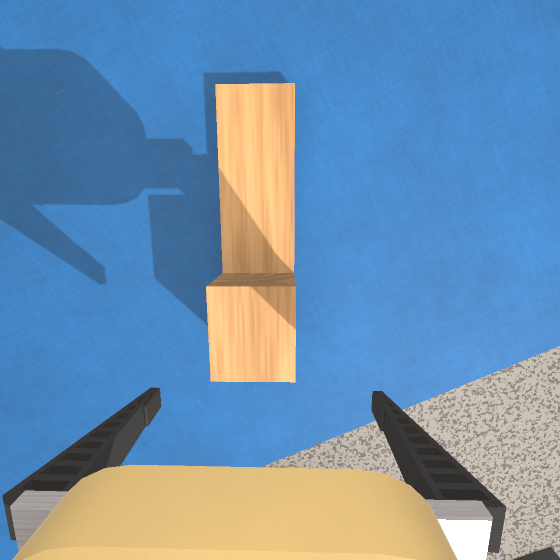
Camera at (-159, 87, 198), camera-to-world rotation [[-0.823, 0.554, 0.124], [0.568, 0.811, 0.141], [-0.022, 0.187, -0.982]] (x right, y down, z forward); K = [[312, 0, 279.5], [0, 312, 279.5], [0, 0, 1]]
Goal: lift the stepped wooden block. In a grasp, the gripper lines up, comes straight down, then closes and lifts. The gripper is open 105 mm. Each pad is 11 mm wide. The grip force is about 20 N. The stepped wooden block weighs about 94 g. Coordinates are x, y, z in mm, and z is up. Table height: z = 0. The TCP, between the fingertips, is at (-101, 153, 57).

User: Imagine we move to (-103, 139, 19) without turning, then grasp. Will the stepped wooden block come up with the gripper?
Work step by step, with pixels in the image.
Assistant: Open fingertips: (174, 344) and (346, 346)
Their height above the table: 19 mm
Way in: clear.
The fingers overlap it by 31 mm from their tips.
Width at the pads: 43 mm
Once gripped, the pads press on it head-on.
Weight: about 94 g
Center of mass: (256, 279), 41 mm horizontally from the middle of where it's gripped
The pads can hold that.
Answer: Yes
